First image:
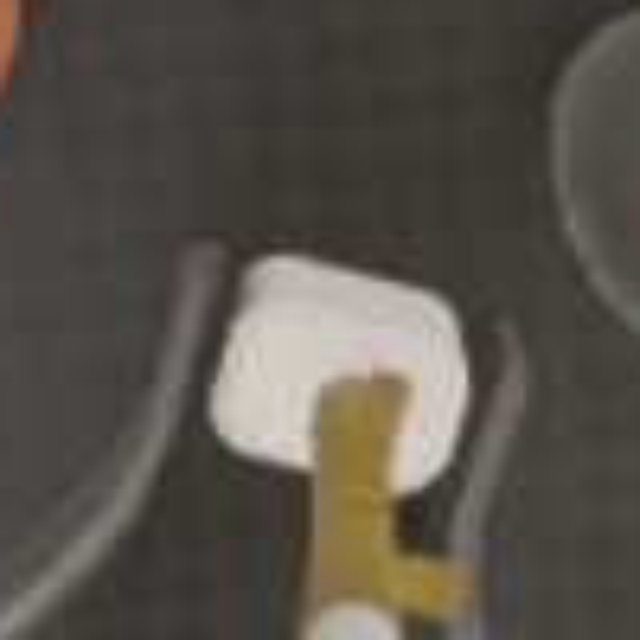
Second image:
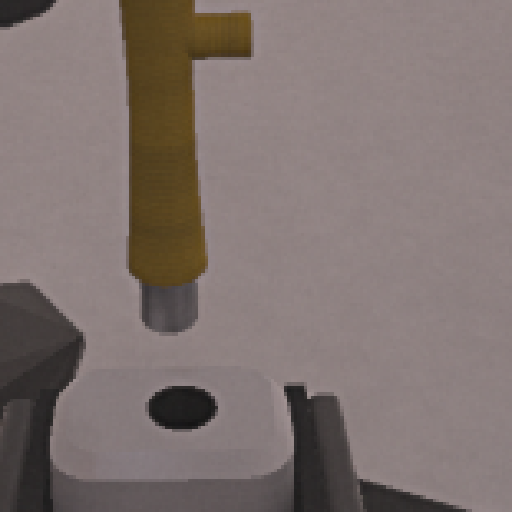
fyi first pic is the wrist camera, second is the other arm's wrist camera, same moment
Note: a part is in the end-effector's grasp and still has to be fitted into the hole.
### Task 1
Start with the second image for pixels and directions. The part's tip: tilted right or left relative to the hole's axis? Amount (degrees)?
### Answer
0°

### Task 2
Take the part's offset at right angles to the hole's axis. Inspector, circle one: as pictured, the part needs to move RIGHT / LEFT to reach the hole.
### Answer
Right

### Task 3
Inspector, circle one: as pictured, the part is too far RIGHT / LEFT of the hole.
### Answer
Left

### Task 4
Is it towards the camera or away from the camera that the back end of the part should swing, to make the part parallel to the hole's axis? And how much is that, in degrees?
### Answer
Away, 4°

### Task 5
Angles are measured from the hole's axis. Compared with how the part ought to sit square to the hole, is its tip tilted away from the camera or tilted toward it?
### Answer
Away from the camera

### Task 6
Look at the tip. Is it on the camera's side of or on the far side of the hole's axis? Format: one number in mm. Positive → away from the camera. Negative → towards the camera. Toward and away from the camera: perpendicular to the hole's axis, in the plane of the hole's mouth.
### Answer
4

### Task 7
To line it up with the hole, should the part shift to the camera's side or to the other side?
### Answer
the camera's side
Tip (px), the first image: [353, 401]
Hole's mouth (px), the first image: [351, 408]
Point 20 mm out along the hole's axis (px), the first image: [356, 493]
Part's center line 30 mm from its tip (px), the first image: [352, 566]
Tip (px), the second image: [169, 317]
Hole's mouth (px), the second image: [181, 407]
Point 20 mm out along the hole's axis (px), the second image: [176, 222]
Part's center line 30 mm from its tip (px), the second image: [158, 41]
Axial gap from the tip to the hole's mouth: 8 mm
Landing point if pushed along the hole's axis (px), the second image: [171, 384]
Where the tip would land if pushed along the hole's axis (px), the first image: [351, 371]

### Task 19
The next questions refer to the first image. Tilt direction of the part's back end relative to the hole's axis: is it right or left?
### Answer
Left

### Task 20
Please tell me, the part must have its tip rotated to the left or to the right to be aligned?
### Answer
To the left.

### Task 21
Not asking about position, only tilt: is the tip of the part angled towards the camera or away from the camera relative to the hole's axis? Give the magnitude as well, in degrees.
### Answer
Towards, 4°
